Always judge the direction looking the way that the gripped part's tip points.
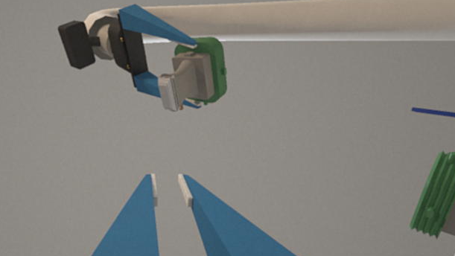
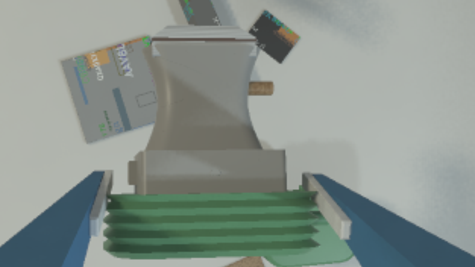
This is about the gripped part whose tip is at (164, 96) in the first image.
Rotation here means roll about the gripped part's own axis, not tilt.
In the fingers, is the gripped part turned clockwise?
Yes

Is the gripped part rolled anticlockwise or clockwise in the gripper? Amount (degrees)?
Clockwise, 6°
